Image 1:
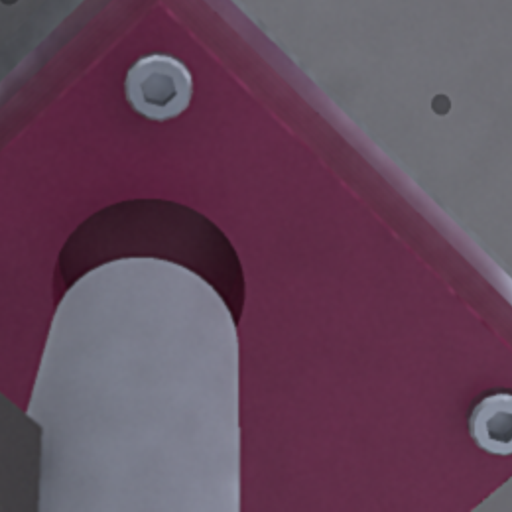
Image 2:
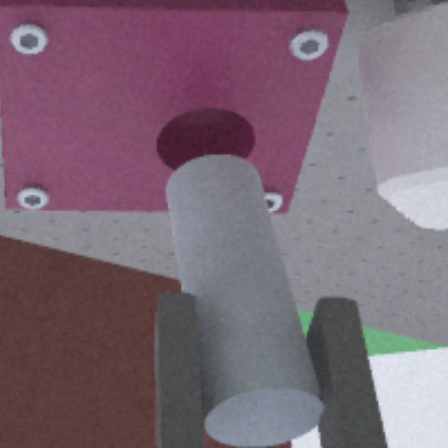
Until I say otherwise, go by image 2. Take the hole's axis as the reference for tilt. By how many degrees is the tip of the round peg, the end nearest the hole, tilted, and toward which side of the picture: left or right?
3.0° to the left
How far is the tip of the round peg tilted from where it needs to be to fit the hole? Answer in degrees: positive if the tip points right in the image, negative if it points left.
-3.0°
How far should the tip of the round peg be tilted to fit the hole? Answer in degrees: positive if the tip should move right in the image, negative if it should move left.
+3.0°
